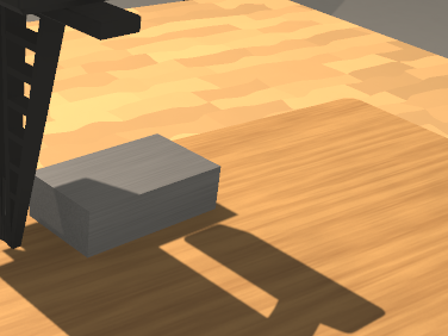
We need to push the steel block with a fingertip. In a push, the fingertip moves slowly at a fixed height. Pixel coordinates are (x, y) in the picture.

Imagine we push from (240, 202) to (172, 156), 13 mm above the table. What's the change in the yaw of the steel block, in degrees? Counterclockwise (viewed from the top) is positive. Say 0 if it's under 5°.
39
